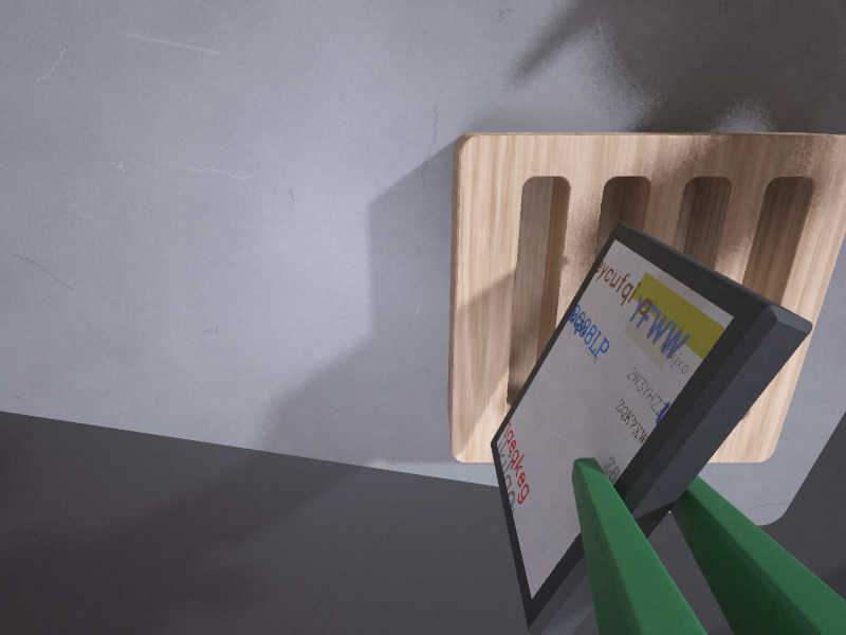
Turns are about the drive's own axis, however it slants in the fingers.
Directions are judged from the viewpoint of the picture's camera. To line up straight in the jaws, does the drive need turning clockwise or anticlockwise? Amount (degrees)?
23° anticlockwise

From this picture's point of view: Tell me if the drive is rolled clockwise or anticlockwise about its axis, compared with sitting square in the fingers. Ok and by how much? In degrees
23° clockwise

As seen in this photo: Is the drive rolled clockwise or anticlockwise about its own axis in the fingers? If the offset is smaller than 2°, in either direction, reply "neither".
clockwise
